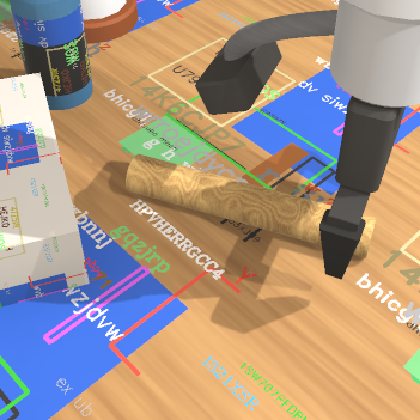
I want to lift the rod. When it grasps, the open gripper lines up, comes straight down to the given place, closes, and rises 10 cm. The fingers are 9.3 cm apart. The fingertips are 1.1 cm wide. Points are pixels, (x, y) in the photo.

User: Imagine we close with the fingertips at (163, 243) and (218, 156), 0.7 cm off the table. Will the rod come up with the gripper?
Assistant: Yes
